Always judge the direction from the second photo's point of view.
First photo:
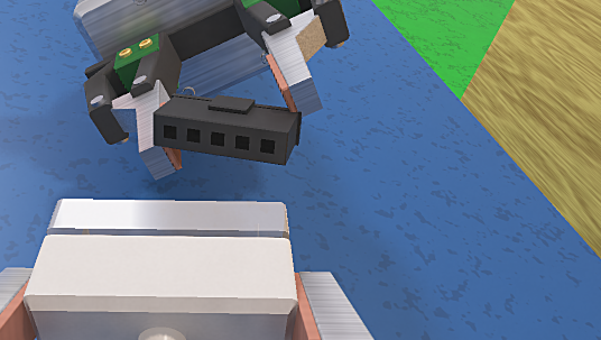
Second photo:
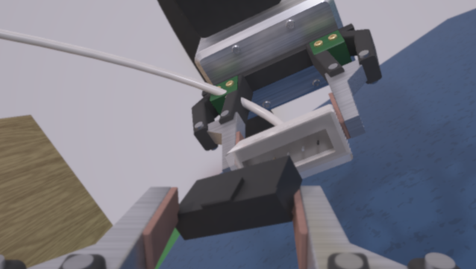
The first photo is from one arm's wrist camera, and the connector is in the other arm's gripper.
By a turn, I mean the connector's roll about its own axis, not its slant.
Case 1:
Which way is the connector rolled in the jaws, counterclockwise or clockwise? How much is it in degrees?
Counterclockwise, 27.7°

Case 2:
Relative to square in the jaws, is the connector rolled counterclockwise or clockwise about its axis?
Counterclockwise
